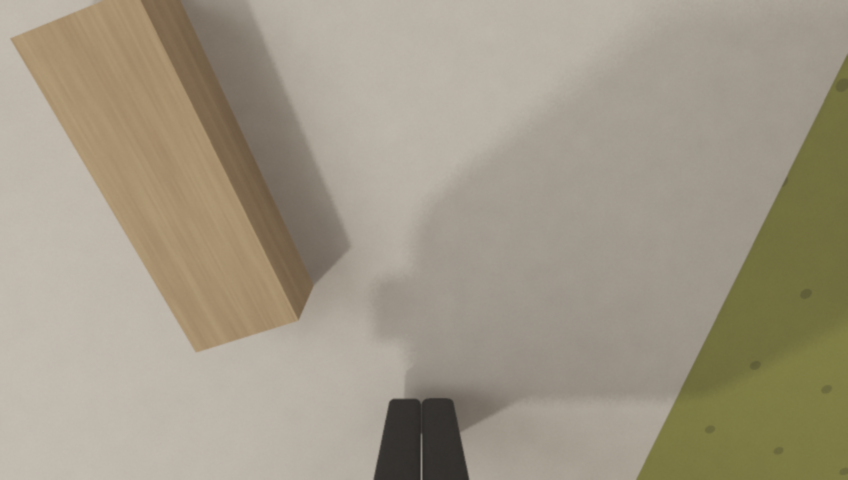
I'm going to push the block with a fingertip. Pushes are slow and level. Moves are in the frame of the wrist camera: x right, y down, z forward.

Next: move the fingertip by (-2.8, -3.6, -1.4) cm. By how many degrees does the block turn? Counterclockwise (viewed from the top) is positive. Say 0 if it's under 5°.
0

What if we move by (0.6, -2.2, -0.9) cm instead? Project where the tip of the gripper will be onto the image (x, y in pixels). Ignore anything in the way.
(447, 342)
